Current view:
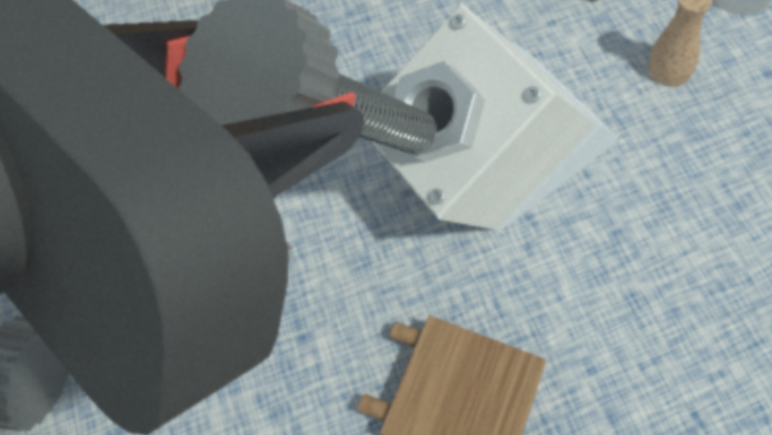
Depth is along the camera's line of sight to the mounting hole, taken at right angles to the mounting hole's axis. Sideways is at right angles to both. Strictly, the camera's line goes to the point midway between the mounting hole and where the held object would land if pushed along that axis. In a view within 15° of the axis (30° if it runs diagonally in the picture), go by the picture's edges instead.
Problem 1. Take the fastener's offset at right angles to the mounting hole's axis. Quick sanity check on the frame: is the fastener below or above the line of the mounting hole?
Below
